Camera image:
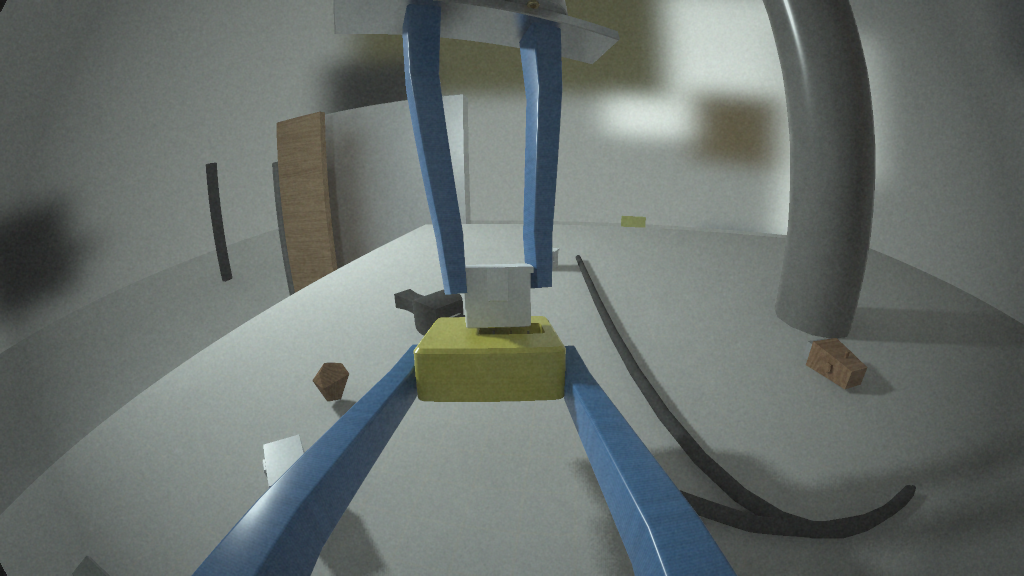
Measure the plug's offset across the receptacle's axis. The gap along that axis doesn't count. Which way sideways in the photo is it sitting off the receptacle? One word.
left

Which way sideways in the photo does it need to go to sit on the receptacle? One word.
right
